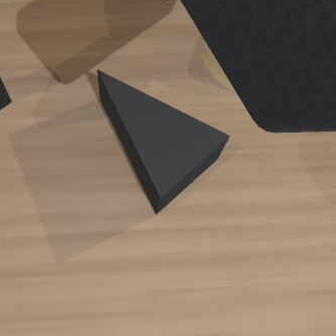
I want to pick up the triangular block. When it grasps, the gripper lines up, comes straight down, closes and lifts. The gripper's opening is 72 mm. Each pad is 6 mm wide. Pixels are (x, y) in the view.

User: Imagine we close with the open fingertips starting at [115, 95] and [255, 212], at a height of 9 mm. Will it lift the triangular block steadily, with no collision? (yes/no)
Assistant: no
